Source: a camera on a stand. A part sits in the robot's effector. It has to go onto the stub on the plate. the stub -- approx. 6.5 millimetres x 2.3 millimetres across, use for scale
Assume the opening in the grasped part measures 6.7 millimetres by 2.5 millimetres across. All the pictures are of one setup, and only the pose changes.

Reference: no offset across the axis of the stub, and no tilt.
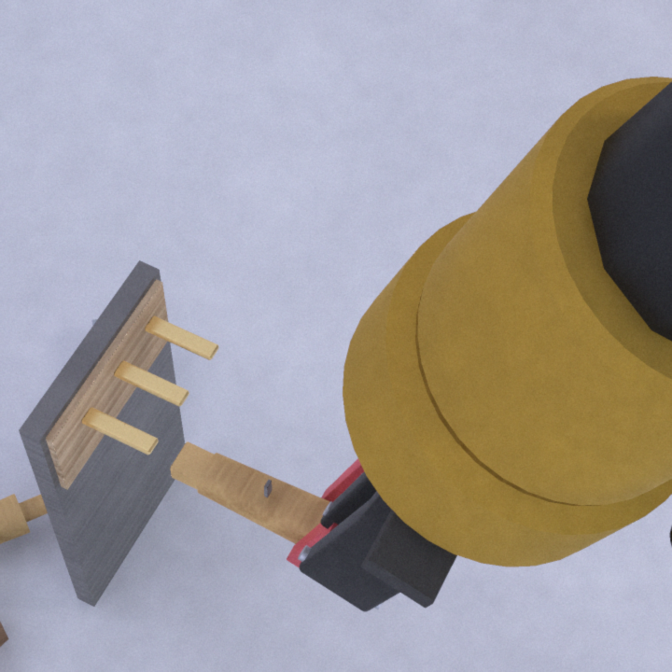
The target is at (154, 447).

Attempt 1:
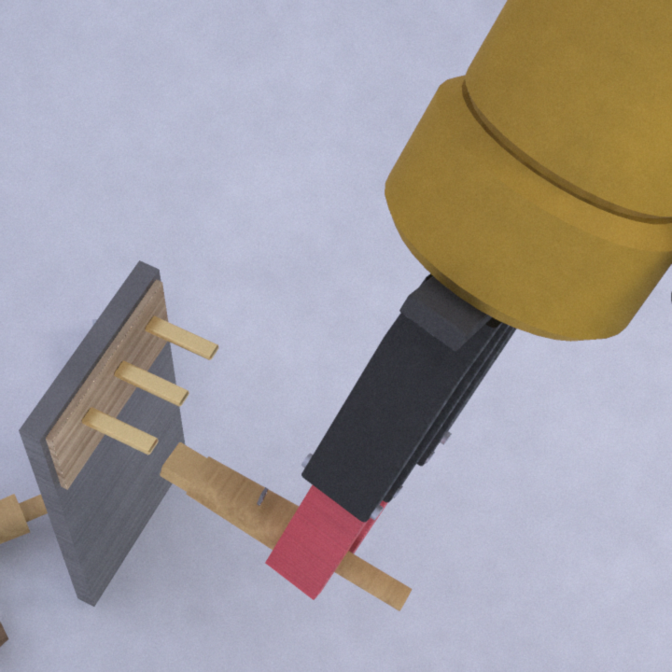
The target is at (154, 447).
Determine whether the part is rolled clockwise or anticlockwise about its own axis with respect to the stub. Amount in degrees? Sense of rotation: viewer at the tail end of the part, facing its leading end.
Clockwise, 8.2°
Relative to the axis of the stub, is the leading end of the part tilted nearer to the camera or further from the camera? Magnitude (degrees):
Nearer, 8.6°
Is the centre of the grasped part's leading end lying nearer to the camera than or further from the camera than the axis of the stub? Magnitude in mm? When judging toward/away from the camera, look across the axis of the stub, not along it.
Further, 1 mm
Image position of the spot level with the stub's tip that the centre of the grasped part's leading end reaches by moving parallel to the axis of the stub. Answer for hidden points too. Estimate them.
(153, 450)
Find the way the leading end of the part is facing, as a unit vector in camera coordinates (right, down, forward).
[-0.86, -0.50, 0.09]

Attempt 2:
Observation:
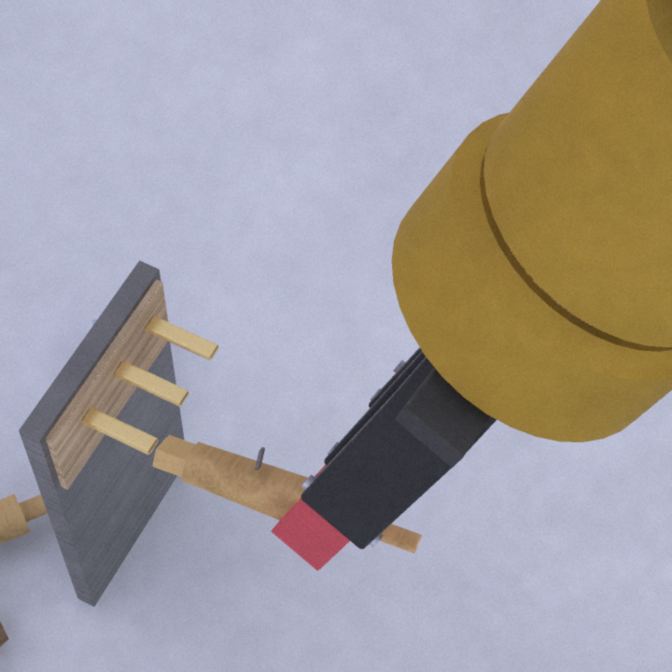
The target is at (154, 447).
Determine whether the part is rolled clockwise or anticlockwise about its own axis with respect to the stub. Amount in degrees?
Clockwise, 33.6°
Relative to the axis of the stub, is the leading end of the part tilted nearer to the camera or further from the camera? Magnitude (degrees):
Nearer, 2.1°
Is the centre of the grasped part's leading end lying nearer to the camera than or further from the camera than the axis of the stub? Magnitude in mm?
0 mm
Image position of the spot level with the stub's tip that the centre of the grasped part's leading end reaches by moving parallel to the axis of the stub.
(154, 447)
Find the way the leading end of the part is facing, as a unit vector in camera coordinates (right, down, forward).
[-0.93, -0.32, 0.18]

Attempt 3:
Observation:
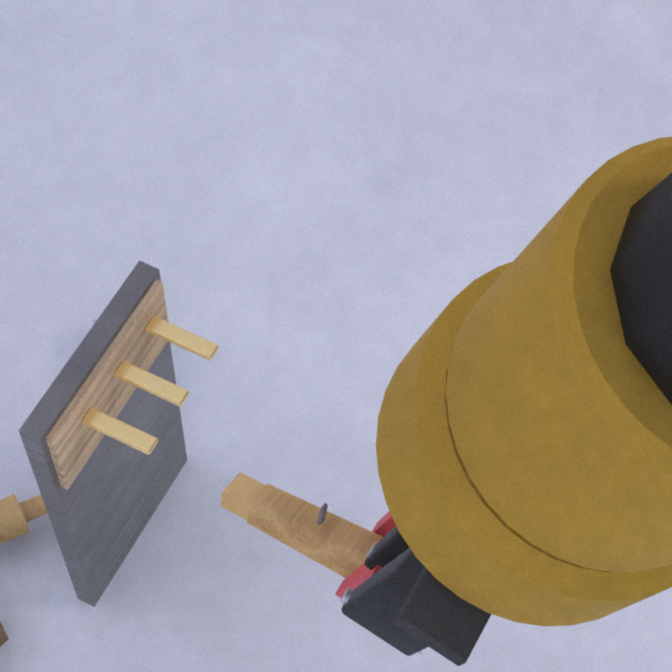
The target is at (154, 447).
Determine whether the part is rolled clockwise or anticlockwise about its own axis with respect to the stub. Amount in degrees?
Clockwise, 17.5°
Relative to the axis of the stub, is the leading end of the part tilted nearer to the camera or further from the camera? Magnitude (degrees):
Further, 3.1°
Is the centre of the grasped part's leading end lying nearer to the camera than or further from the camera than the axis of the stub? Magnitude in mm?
Further, 1 mm
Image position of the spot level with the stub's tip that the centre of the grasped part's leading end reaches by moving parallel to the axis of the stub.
(152, 452)
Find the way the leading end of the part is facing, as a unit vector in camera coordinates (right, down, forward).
[-0.87, -0.41, 0.28]

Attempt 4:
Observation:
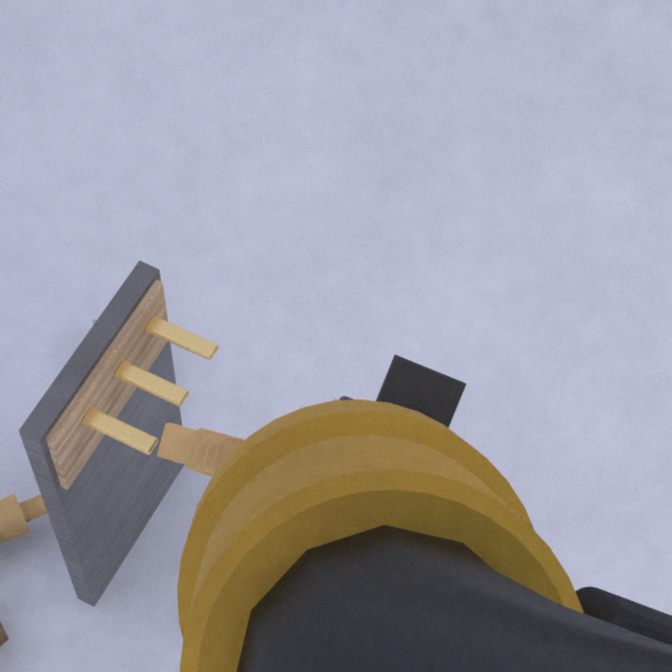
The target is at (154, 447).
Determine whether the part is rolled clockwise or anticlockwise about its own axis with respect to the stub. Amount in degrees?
Anticlockwise, 30.5°
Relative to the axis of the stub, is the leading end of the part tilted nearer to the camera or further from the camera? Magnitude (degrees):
Nearer, 3.7°
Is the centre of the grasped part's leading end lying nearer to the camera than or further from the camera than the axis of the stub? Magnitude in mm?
Nearer, 4 mm
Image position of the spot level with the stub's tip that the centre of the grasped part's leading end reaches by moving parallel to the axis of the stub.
(156, 435)
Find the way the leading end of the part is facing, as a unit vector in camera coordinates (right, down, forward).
[-0.95, -0.27, 0.14]

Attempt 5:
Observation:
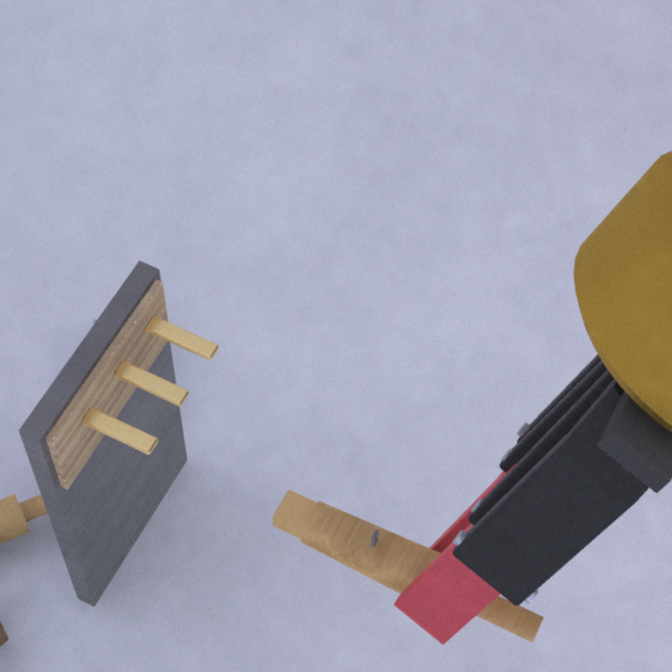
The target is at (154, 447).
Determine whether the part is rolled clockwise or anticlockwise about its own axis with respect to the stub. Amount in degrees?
0.0°
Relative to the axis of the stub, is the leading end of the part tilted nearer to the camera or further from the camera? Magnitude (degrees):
Nearer, 0.1°
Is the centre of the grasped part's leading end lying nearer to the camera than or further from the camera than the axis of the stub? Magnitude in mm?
0 mm
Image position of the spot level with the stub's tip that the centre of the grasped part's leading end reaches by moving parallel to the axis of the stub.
(154, 447)
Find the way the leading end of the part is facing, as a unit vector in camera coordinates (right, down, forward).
[-0.89, -0.39, 0.22]

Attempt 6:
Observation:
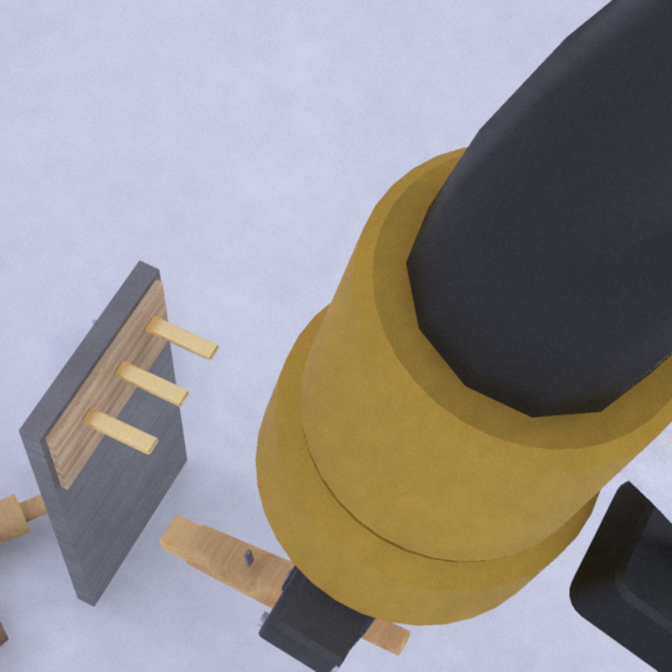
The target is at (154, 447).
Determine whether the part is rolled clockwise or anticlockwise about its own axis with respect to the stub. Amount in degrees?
0.0°
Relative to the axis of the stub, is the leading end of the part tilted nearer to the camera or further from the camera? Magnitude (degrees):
Further, 7.3°
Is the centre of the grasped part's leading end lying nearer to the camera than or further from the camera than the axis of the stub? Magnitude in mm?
Further, 22 mm
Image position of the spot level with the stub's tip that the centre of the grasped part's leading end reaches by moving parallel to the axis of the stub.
(140, 517)
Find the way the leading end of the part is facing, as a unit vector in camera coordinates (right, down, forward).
[-0.87, -0.35, 0.34]

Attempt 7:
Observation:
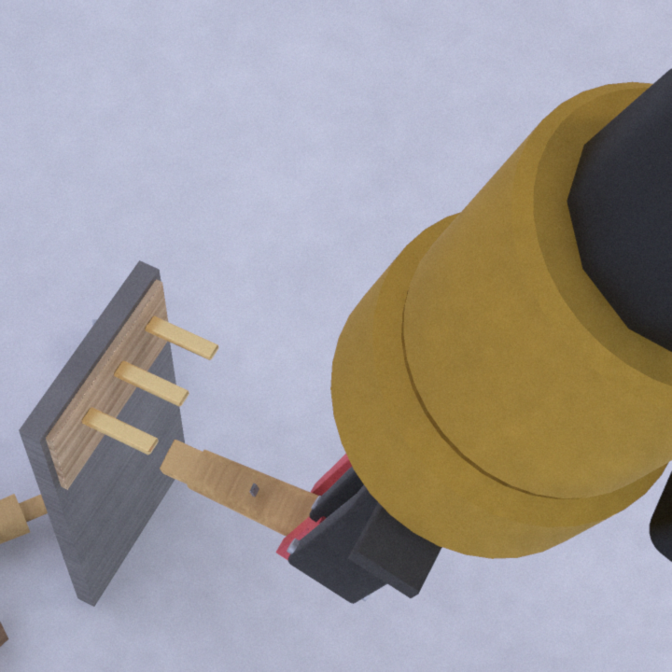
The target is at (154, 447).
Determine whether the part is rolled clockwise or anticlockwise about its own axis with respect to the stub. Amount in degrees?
Anticlockwise, 14.5°
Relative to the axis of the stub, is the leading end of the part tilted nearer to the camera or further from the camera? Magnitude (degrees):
Nearer, 1.4°
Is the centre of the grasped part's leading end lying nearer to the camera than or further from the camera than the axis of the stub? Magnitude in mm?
Further, 6 mm
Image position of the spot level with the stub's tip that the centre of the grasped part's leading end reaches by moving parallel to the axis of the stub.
(158, 451)
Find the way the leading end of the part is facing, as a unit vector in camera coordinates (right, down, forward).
[-0.90, -0.38, 0.20]
